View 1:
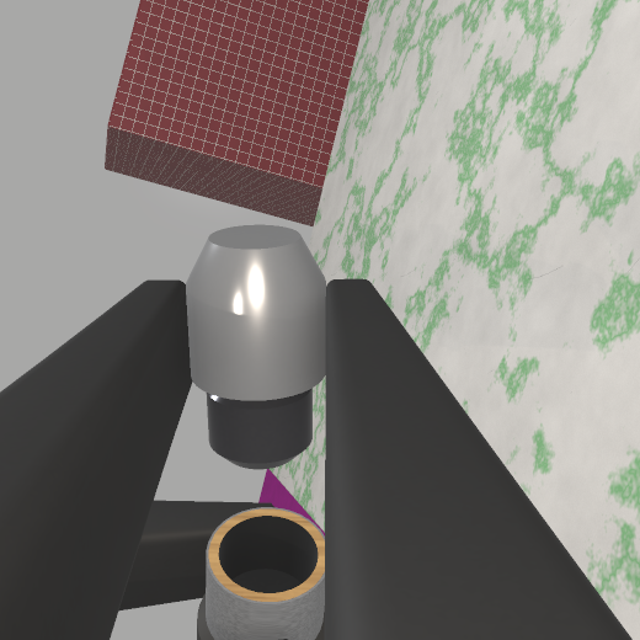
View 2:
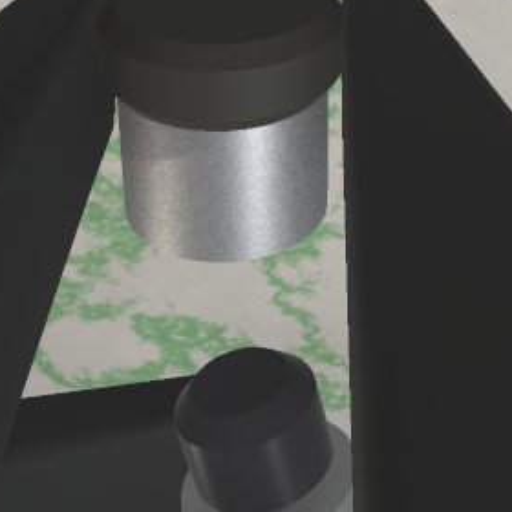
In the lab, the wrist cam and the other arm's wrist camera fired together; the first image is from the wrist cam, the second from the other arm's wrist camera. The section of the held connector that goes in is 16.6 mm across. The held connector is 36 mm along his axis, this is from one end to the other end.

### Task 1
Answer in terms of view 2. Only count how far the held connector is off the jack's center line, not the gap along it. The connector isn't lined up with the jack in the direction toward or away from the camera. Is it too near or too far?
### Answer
Too near
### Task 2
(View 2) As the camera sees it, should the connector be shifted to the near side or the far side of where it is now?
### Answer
the far side
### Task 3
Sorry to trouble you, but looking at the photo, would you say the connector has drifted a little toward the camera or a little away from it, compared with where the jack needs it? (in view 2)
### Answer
toward
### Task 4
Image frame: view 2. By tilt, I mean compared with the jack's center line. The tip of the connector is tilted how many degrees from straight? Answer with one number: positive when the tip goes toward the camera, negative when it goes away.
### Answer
-4°
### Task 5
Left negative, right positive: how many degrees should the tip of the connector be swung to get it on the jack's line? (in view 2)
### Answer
13°
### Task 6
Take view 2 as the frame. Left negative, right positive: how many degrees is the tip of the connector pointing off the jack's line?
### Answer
-13°
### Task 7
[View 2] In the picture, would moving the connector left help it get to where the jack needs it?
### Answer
Yes
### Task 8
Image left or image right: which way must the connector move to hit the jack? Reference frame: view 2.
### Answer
Image left
